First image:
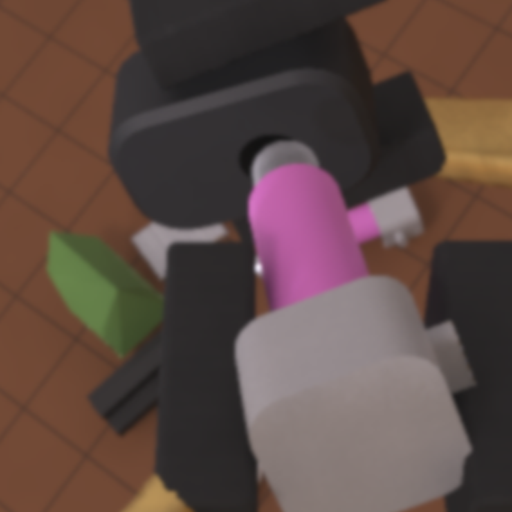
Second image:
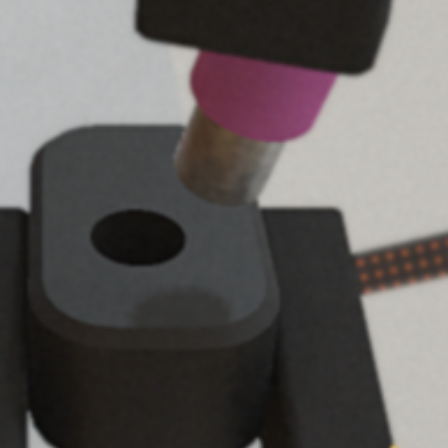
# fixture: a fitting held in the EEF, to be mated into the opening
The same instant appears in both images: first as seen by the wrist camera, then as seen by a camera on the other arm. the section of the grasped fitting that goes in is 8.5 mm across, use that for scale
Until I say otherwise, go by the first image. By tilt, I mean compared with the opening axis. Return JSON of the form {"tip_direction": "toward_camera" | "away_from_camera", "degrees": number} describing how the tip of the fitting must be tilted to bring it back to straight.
{"tip_direction": "toward_camera", "degrees": 15}

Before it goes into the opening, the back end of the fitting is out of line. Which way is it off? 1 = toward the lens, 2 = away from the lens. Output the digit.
1

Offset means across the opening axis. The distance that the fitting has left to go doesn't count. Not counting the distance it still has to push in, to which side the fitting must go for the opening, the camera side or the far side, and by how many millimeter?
To the far side, 7 mm.

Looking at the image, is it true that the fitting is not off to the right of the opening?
No

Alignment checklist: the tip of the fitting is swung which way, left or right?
left

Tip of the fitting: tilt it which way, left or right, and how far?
6° to the right
